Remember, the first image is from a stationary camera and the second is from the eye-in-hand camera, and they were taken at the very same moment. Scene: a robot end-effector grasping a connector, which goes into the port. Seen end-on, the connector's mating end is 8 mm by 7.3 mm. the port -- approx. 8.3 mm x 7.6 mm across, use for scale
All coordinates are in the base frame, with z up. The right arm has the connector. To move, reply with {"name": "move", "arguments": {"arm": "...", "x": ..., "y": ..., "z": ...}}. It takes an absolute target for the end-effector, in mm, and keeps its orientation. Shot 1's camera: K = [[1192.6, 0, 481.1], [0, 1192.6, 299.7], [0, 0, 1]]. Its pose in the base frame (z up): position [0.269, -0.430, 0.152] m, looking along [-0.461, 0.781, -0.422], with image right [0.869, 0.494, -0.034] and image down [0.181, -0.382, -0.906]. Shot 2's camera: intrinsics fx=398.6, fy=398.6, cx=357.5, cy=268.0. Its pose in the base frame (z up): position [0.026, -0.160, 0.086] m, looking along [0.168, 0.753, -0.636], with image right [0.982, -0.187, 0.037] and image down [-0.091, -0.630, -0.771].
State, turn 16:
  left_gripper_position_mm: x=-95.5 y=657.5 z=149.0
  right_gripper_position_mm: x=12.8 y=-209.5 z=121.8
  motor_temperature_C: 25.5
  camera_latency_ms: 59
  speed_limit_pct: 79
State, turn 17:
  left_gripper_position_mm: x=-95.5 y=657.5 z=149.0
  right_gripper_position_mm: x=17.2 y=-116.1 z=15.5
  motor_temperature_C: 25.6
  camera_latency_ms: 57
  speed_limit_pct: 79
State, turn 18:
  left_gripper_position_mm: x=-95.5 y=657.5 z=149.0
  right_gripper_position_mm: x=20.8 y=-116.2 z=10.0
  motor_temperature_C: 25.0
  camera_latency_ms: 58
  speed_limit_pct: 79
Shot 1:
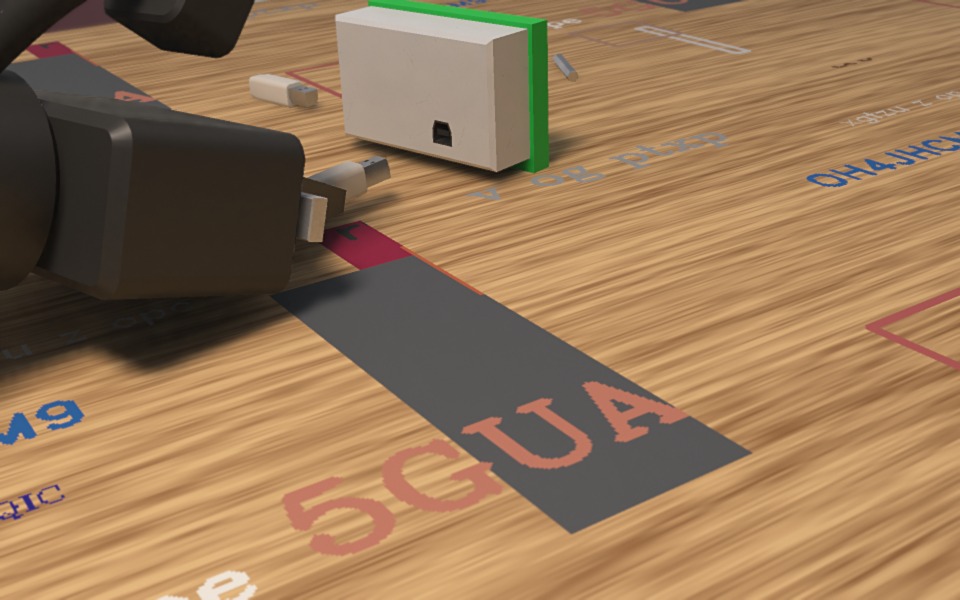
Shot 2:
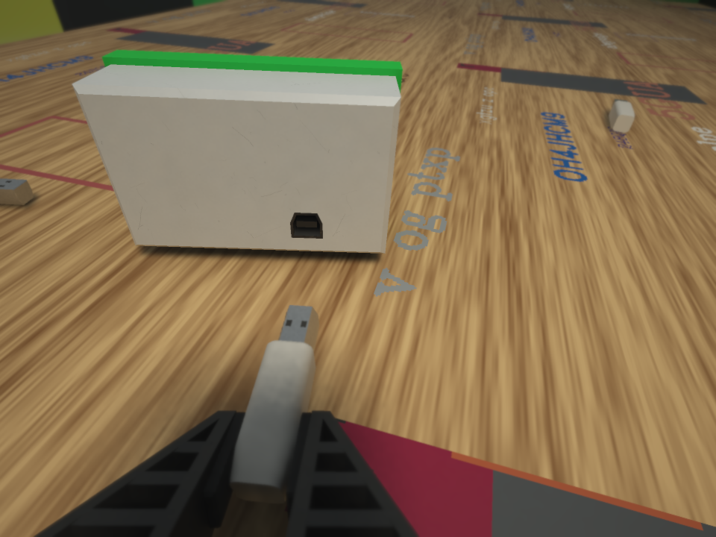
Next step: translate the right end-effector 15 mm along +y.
{"name": "move", "arguments": {"arm": "right", "x": 20.8, "y": -101.2, "z": 10.0}}
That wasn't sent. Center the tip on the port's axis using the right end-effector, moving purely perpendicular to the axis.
{"name": "move", "arguments": {"arm": "right", "x": 18.4, "y": -115.7, "z": 13.2}}
